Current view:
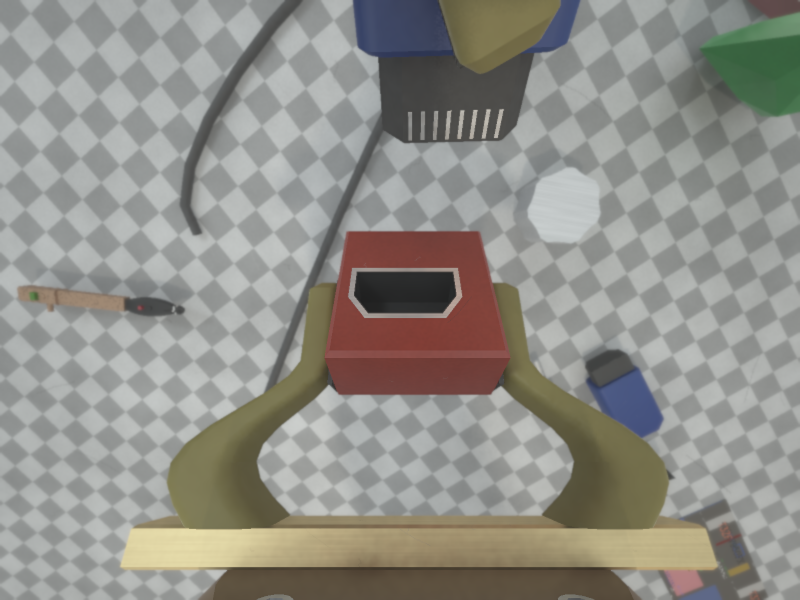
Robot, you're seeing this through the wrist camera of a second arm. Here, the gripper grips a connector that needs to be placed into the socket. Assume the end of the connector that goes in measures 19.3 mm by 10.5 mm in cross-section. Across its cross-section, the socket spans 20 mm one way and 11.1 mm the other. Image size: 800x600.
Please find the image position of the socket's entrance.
(405, 291)
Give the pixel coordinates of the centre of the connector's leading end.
(448, 126)
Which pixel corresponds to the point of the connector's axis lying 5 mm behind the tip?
(452, 86)
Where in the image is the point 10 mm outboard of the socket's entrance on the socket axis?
(405, 252)
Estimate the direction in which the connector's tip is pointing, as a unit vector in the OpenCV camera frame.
[0.02, 0.60, 0.80]
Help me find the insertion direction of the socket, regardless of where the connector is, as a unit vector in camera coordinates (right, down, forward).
[0.00, 0.62, 0.79]
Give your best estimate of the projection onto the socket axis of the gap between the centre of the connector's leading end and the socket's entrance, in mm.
26.7 mm
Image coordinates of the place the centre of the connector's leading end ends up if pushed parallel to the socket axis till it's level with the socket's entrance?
(434, 261)
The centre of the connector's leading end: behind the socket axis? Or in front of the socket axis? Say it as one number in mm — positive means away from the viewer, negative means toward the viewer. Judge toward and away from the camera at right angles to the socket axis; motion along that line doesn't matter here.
8.9
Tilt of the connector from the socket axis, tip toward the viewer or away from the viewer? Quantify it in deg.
away, 1 deg
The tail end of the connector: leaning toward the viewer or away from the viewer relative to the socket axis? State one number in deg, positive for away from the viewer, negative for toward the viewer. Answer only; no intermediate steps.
-1
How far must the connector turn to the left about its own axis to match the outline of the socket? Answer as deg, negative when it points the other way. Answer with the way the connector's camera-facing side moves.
1
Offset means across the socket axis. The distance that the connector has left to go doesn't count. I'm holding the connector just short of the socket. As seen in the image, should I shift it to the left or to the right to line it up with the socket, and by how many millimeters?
To the left, 5.5 mm
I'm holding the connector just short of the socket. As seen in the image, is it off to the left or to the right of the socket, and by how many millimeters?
To the right, 5.5 mm
